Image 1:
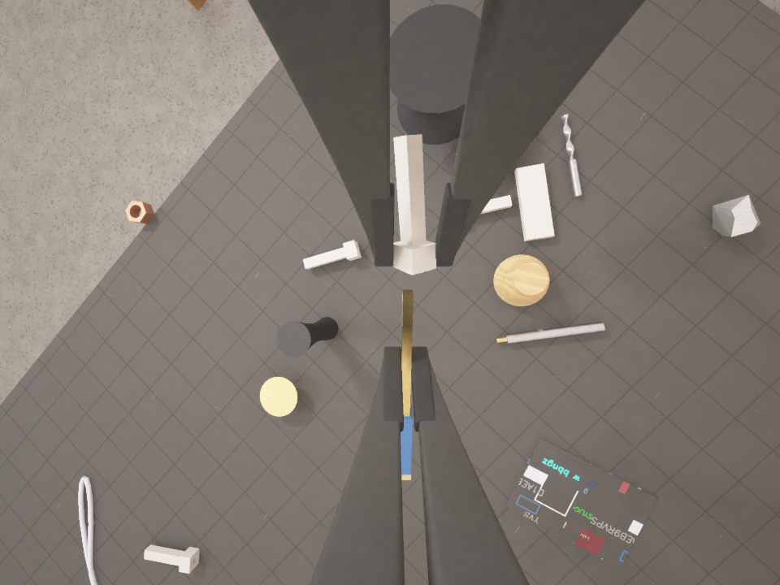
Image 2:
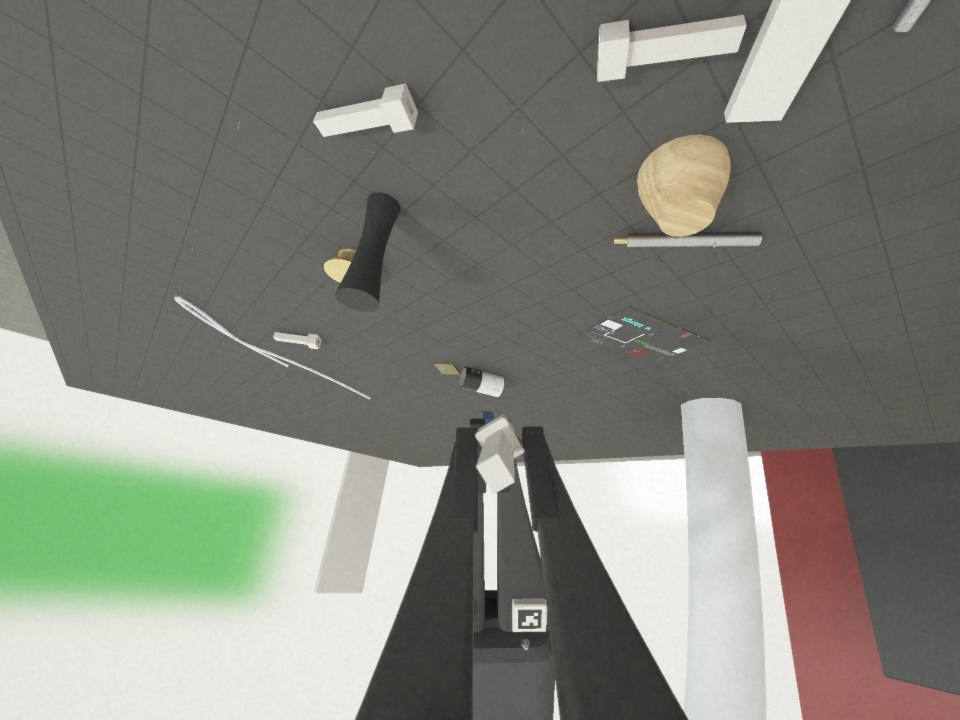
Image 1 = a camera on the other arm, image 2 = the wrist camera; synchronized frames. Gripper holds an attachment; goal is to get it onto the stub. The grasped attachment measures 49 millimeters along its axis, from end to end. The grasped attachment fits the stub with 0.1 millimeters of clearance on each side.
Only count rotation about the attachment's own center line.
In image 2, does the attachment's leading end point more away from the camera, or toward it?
away
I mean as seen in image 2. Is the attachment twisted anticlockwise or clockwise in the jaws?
anticlockwise
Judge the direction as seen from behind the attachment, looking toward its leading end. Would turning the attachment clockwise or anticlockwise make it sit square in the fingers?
clockwise
